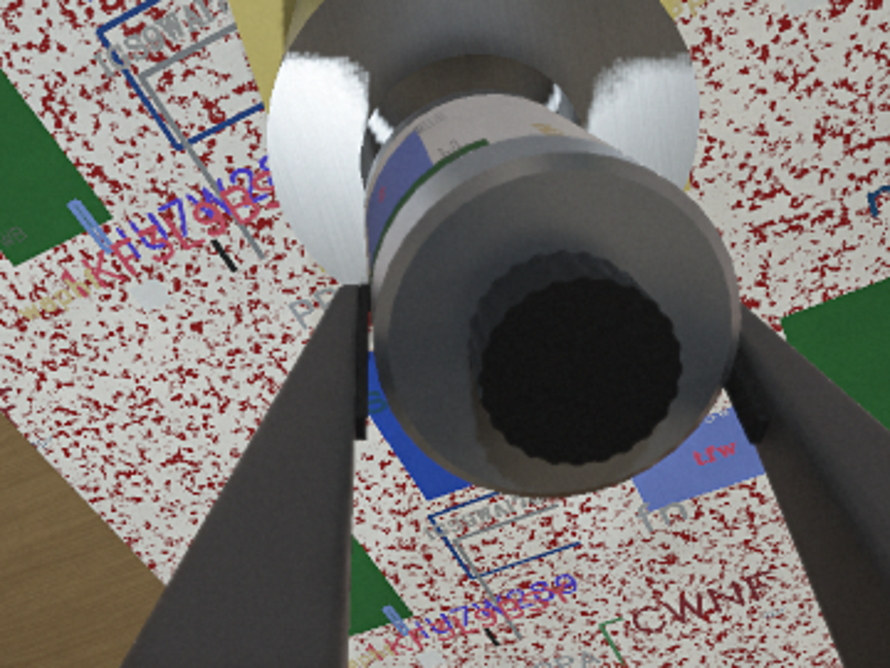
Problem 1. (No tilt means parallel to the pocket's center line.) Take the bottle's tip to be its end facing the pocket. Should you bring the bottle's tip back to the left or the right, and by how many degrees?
The right, 5°

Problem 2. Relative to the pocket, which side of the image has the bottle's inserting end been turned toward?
Left

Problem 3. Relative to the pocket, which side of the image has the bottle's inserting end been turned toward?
Left

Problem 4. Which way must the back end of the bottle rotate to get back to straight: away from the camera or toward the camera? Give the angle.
Away from the camera, 15°
